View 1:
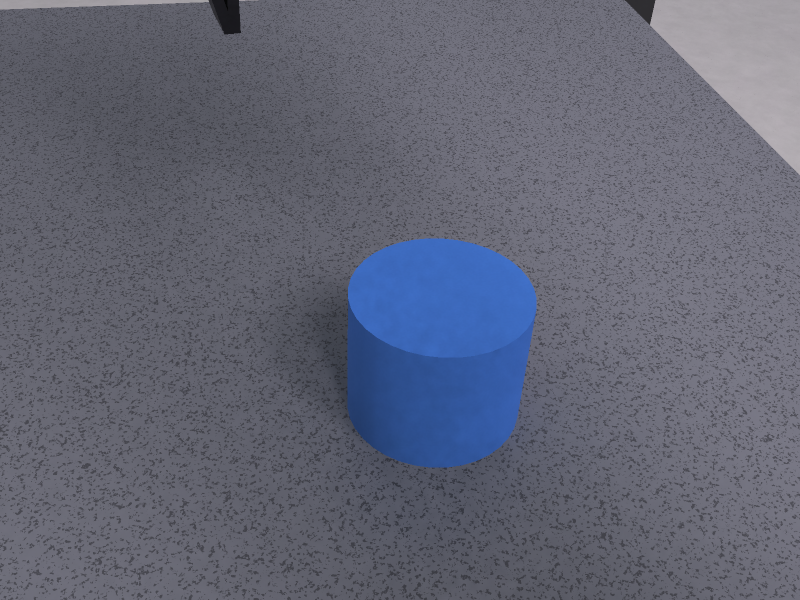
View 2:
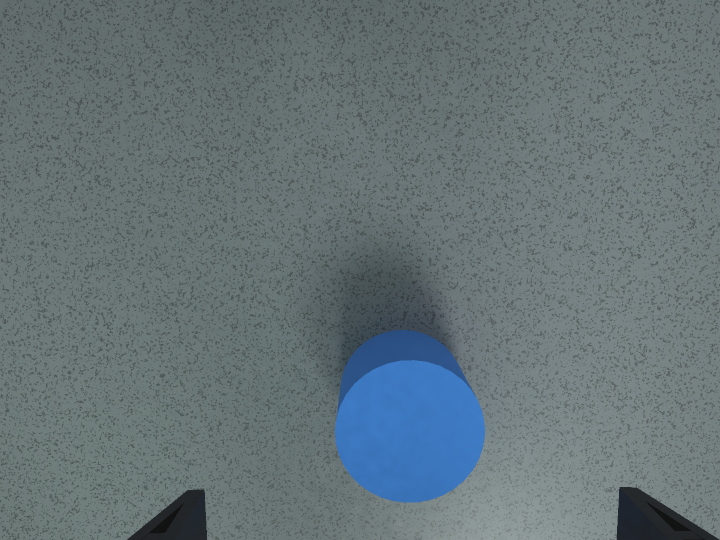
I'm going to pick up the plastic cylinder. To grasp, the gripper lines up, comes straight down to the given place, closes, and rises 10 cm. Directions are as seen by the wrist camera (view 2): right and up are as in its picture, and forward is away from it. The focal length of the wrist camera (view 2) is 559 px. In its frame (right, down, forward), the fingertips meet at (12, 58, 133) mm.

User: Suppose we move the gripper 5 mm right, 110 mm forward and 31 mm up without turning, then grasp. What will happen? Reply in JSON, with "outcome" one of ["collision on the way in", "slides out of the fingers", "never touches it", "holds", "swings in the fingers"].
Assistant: {"outcome": "slides out of the fingers"}
